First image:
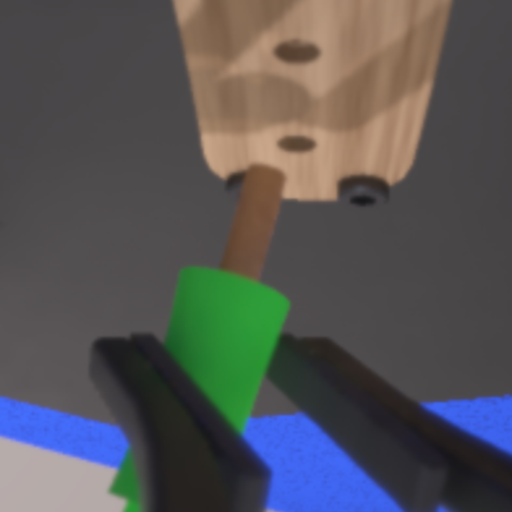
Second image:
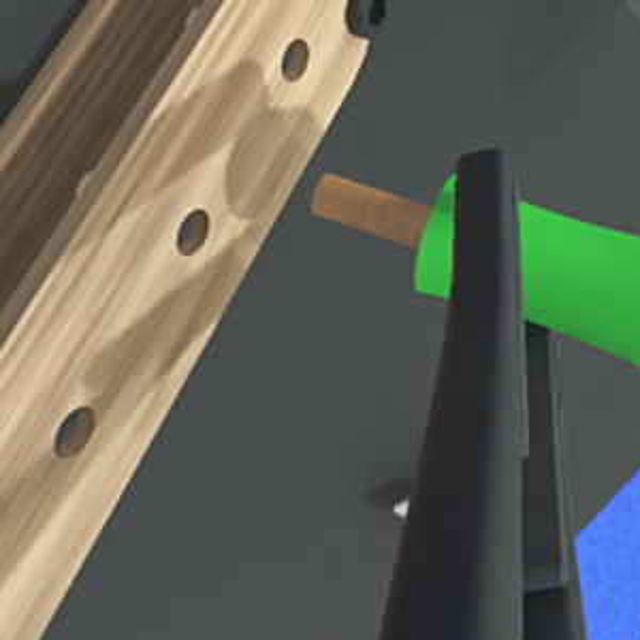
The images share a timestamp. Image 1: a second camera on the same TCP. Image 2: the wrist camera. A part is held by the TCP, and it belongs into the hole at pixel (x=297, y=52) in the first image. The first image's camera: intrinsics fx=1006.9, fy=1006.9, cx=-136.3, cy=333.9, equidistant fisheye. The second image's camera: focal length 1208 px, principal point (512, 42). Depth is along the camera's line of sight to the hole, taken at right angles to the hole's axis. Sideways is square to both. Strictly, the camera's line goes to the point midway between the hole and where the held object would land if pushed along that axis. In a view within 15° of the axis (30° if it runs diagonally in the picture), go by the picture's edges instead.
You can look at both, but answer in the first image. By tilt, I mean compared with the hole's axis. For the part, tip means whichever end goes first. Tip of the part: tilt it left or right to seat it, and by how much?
Left by 13°

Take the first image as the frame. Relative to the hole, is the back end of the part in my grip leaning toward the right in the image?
No

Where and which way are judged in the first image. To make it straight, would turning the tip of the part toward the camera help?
No

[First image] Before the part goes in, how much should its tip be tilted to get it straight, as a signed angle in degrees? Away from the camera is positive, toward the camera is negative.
+4°

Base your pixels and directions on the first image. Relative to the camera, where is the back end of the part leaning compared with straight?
Away from the camera

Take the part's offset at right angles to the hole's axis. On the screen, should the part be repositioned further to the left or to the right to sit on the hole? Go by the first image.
It should be repositioned further to the right.

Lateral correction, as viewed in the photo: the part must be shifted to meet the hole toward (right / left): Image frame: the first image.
Right

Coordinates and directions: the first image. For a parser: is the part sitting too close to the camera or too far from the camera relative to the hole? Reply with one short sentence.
It is too far from the camera.

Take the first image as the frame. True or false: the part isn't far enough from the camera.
False
